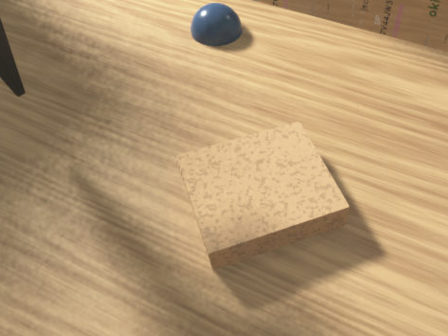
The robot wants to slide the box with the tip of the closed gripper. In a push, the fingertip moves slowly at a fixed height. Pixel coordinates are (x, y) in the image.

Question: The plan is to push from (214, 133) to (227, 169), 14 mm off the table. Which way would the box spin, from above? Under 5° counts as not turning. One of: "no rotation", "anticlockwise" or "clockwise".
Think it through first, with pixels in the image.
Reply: In the image, it goes mostly down.
The center of mass is at (259, 189).
The push's line passes left of the center of mass.
Pushing down, left of the center of mass, turns it counterclockwise.
Answer: anticlockwise
